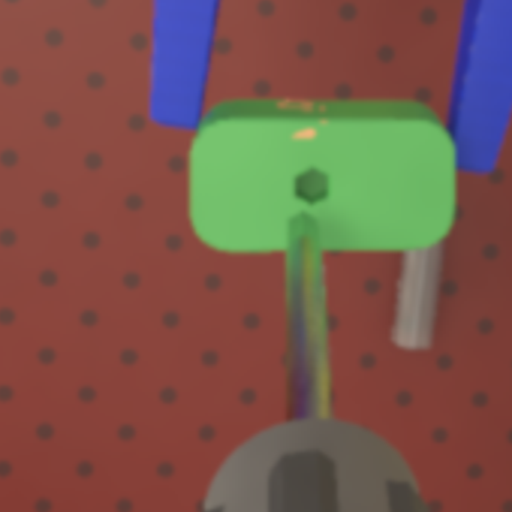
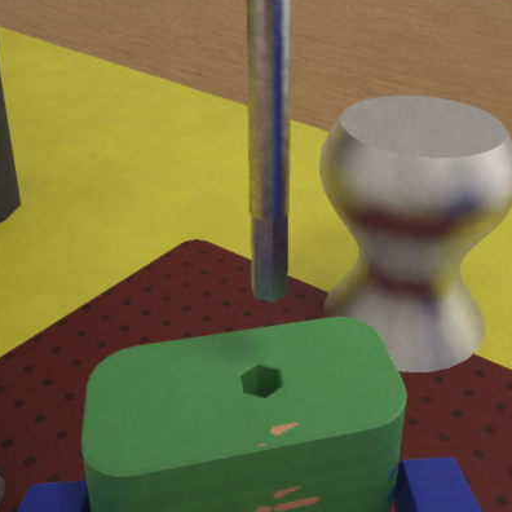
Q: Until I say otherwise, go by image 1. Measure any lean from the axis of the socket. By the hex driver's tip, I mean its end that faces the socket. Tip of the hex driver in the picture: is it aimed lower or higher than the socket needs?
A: higher

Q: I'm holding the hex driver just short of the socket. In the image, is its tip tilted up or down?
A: Up

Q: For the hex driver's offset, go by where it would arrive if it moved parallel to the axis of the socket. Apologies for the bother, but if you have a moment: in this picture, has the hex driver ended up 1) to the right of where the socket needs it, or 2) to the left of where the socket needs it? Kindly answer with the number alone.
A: 2

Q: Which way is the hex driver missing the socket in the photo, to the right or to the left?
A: It's missing it to the left.

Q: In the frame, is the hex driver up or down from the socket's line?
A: It's down from the line in the frame.

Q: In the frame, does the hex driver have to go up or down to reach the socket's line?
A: It has to go up in the frame.
